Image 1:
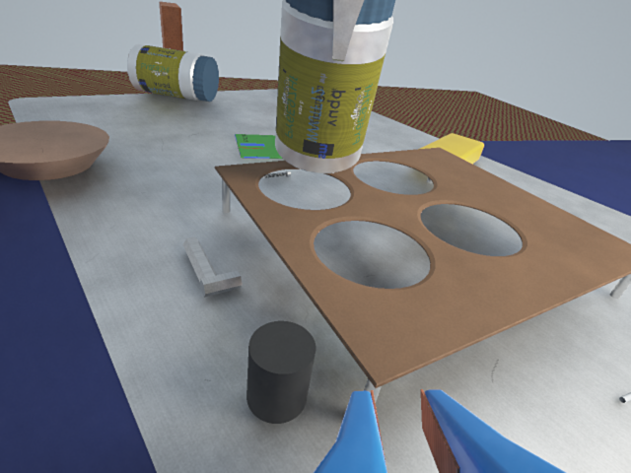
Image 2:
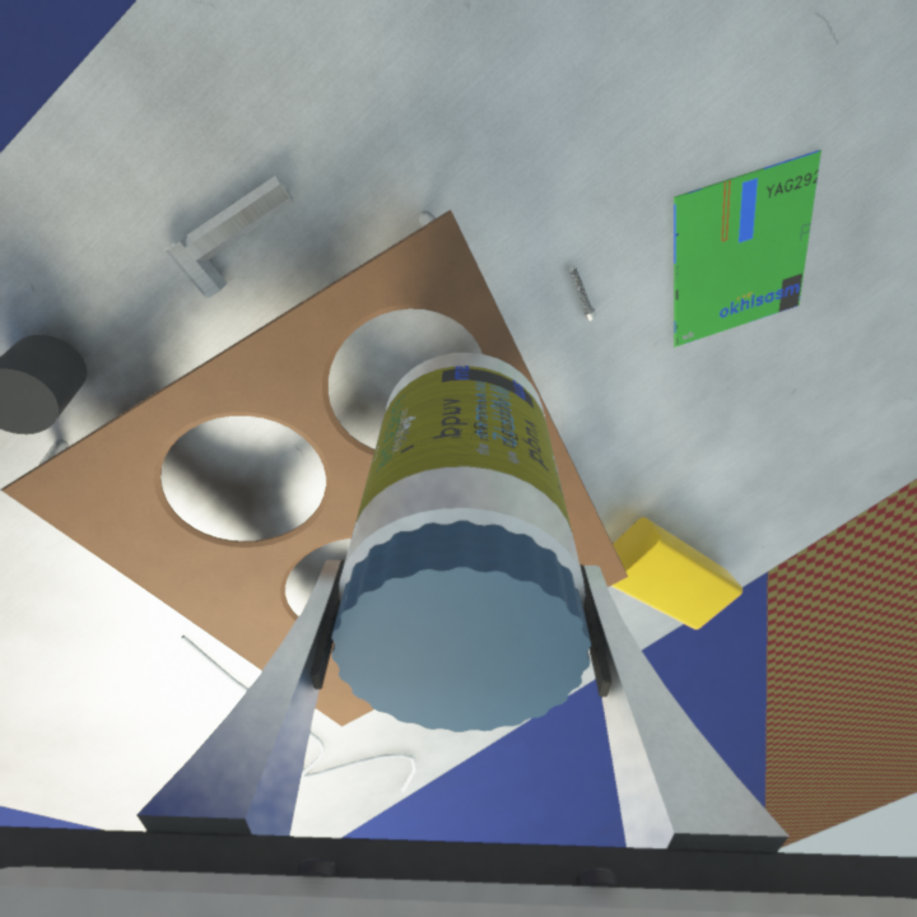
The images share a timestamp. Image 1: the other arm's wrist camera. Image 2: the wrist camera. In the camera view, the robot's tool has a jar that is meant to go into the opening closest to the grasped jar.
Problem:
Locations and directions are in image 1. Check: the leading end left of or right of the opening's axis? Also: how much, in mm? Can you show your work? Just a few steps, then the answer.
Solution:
Leading end at [317, 148], opening at [305, 185]
Gap along the axis ≈ 18.2 mm
Pushed straight in, it lands at [314, 176]
Its miss has a component of 7.6 px right
Scale that way ≈ 1.63 px/mm
Offset = 7.6 / 1.63 = 4.7 mm
Answer: right, 4.7 mm

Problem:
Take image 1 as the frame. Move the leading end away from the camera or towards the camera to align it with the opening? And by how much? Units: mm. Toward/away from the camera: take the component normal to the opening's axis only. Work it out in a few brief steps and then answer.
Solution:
Image 1: leading end at [317, 148], opening at [305, 185]
Image 2: leading end at [464, 424], opening at [410, 388]
Let g be the gap along the axis, d the offset away from image 1's camera, and s the offset to the right in image 1
s ≈ 4.7 mm
In image 1 it looks 22.9 mm out along the axis: 0.91 g + 0.43 d = 22.9
In image 2 it looks 12.8 mm across the axis (right is positive): 0.95 d - 0.32 s = 12.8
Solving: g = 18.1 mm, d = 15.1 mm
Answer: towards, 15.1 mm

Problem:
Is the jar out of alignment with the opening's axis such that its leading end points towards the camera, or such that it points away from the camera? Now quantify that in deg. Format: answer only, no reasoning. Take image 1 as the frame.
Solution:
away, 14°
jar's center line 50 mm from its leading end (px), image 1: [329, 66]
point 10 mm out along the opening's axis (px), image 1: [307, 170]
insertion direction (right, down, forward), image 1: [-0.13, 0.83, 0.54]
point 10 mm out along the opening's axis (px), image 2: [415, 401]
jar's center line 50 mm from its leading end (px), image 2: [462, 523]
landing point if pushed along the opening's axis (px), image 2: [451, 398]

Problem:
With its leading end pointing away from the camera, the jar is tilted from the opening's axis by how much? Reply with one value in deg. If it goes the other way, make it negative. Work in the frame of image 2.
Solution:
5
